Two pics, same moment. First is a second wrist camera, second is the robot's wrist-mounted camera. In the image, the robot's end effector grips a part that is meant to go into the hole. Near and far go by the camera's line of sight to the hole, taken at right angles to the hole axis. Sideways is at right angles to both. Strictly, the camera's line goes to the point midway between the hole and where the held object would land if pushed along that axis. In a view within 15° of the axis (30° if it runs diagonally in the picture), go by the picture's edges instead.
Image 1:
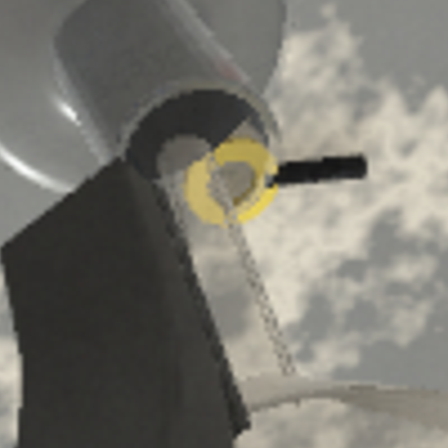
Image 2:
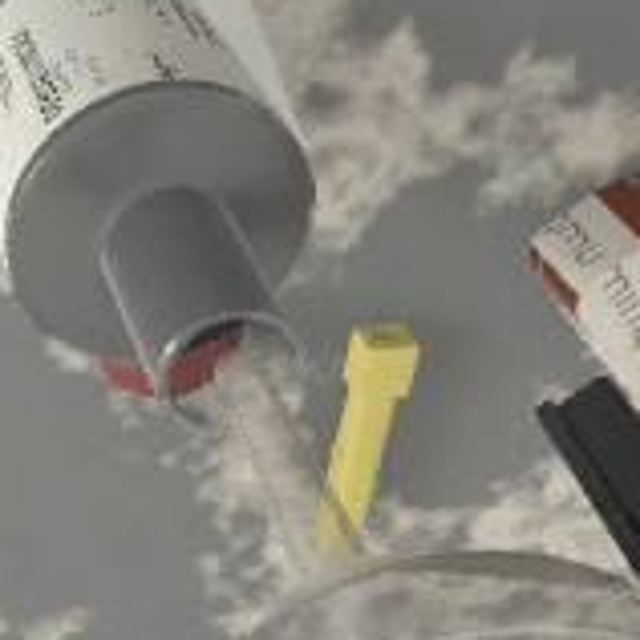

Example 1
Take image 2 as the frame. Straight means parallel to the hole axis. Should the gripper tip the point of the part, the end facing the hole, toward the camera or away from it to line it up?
Toward the camera
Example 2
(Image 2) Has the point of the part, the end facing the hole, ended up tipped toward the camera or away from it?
Away from it
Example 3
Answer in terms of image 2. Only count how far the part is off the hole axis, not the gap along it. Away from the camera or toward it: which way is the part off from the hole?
toward
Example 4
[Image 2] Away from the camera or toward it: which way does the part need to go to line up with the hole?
away
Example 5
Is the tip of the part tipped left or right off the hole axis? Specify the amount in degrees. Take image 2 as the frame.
Right, 1°
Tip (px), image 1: (185, 159)
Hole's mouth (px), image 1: (196, 157)
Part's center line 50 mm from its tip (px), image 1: (265, 413)
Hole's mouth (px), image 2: (232, 375)
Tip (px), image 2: (239, 370)
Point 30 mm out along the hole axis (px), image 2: (302, 514)
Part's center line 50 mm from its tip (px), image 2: (342, 590)
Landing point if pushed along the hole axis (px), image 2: (236, 364)
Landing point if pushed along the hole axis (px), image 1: (182, 154)
